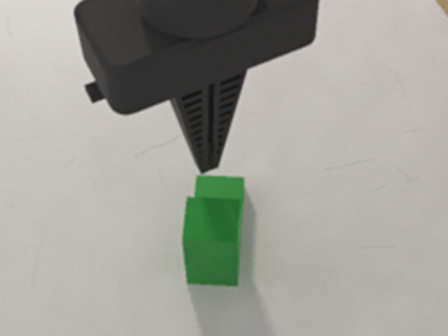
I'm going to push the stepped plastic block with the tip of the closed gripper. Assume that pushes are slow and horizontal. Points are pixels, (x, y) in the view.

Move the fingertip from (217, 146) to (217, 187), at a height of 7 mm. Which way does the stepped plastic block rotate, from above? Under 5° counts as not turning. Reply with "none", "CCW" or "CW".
none
